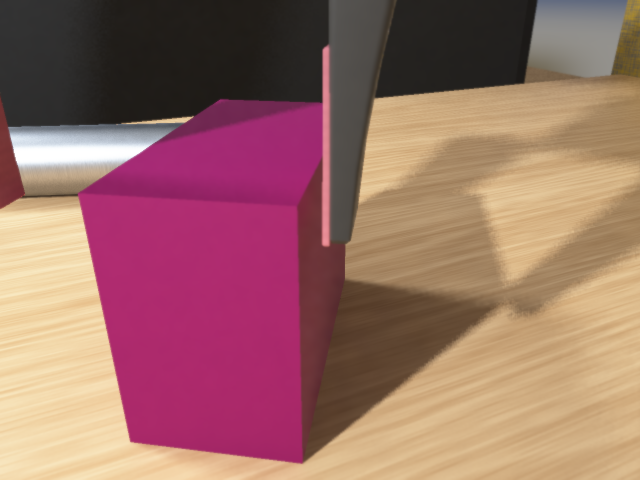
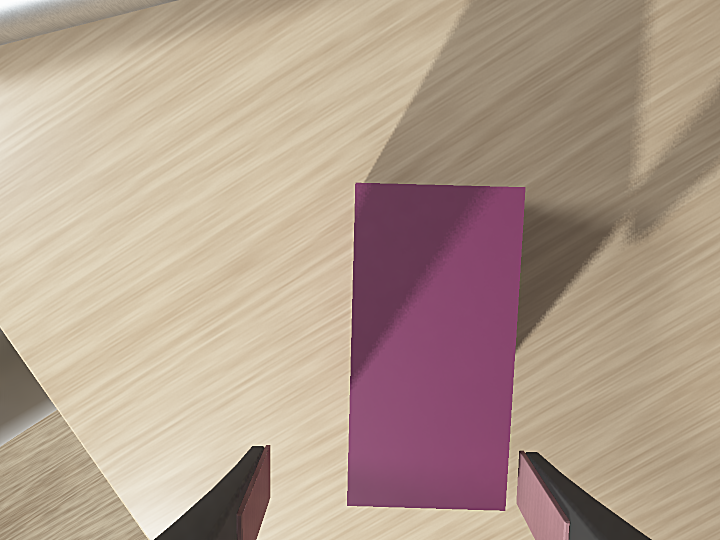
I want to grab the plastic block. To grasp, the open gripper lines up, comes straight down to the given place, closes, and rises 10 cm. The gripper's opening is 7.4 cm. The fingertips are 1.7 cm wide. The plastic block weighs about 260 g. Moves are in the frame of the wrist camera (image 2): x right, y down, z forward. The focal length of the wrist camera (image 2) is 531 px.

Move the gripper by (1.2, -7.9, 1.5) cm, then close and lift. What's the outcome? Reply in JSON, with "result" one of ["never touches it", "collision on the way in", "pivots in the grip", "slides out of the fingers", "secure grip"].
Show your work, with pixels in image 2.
Open fingertips: (313, 214) and (539, 219)
Their height above the table: 3.8 cm
Way in: clear.
The fingers overlap it by 3.1 cm from their tips.
Width at the pads: 4.5 cm
Once gripped, the pads press on it head-on.
Weight: about 260 g
Center of mass: (420, 325), 3.7 cm horizontally from the middle of where it's gripped
The pads can hold that.
Answer: {"result": "secure grip"}

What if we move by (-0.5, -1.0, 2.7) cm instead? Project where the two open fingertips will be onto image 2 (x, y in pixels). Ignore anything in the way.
(269, 413) and (480, 417)

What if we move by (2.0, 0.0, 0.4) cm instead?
(337, 464) and (577, 469)

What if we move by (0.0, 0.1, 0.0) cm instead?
(270, 475) and (517, 480)

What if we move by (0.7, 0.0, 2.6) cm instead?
(304, 442) and (515, 447)

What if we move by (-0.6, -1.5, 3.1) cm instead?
(267, 396) and (474, 401)
